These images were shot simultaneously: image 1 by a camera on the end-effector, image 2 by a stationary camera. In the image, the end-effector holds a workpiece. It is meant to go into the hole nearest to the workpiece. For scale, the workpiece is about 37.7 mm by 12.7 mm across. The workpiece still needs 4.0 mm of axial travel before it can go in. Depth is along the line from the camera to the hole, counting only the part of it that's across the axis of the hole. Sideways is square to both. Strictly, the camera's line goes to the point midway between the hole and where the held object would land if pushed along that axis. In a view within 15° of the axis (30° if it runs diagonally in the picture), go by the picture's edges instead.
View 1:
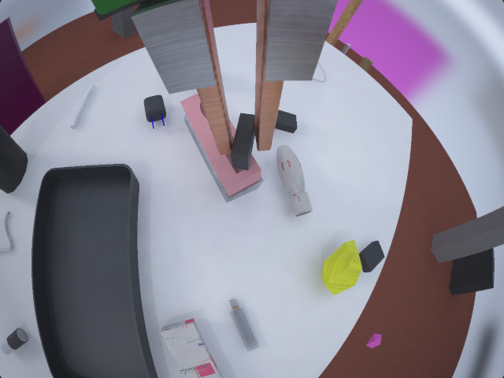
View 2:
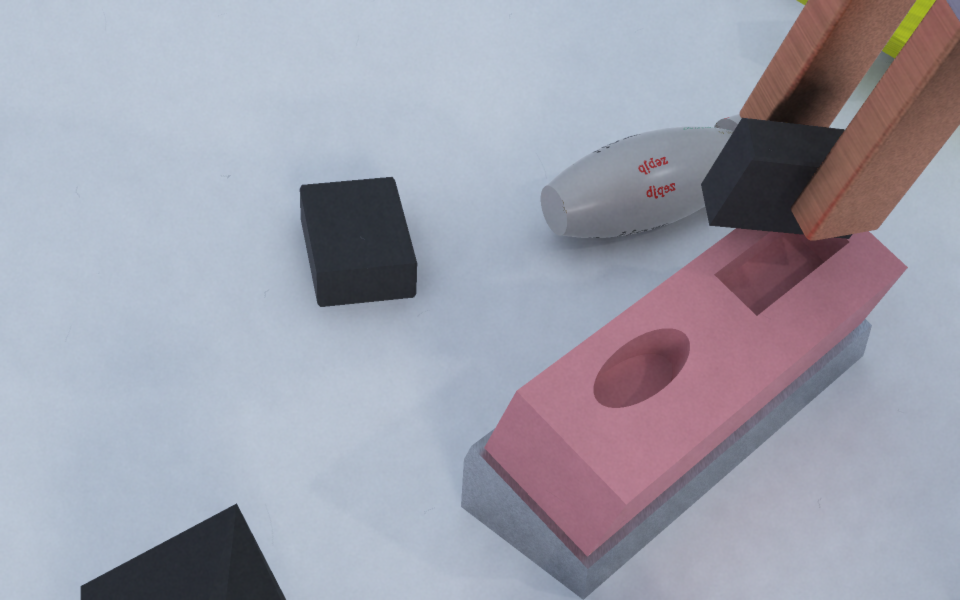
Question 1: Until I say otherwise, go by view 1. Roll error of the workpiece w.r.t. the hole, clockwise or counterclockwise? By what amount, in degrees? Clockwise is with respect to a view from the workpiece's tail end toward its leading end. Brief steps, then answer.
Across its leading end, its midline runs from (238, 148) to (251, 150)
Matched to the hole, that would run from (239, 152) to (250, 146)
So it's rolled about 39° clockwise
Answer: 39° clockwise
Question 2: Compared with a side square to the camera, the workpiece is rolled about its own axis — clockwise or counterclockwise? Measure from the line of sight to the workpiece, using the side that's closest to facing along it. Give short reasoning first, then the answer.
Across its leading end, its midline runs from (238, 148) to (251, 150)
Square to the camera, that would run from (238, 149) to (251, 148)
So it's rolled about 14° clockwise
Answer: clockwise
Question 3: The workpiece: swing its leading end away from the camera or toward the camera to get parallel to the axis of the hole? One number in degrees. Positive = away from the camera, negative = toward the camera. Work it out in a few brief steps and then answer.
If it were straight, the workpiece would be seen about 26° from end-on
It's seen about 26° from end-on
Its tail end leans 26 - 26 = 0°
Answer: 0
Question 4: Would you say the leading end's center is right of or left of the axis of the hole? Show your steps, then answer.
Leading end at (245, 149), hole at (233, 151)
Gap along the axis ≈ 4.0 mm
Pushed straight in, it lands at (245, 151)
Its miss has a component of 12.0 px right
Scale that way ≈ 1.13 px/mm
Offset = 12.0 / 1.13 = 10.6 mm
Answer: right
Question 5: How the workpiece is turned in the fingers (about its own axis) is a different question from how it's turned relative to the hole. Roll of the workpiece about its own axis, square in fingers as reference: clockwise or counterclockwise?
clockwise
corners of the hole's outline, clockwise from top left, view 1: (216, 138), (230, 132), (251, 166), (236, 173)
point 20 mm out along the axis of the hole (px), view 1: (230, 141)
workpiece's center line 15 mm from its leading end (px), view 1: (244, 141)
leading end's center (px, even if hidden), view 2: (774, 213)
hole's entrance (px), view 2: (783, 257)
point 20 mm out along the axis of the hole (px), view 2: (818, 210)
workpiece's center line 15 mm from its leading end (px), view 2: (799, 176)
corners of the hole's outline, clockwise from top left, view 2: (714, 274), (808, 203), (849, 241), (756, 316)
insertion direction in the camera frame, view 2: [-0.27, 0.55, 0.79]
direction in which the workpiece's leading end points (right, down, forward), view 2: [-0.27, 0.55, 0.79]
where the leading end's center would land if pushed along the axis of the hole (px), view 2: (767, 222)
